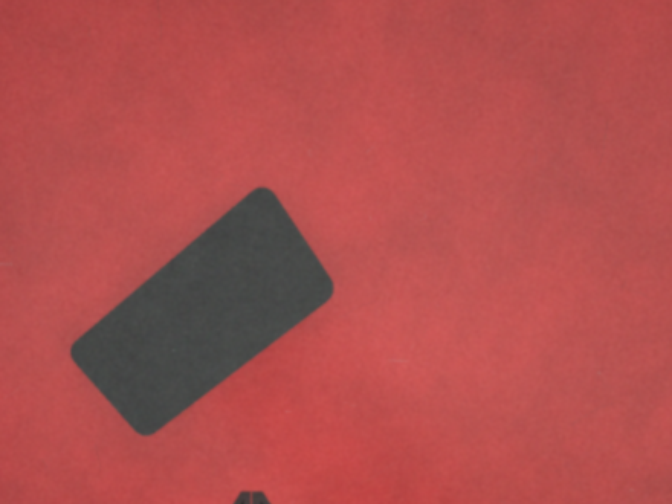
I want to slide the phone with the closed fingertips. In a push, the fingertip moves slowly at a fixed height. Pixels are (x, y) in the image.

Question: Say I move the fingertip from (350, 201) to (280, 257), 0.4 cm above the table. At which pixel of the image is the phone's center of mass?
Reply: (200, 321)

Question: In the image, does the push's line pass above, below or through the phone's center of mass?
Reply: Through it

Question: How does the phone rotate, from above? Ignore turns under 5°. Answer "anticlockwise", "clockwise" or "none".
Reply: none
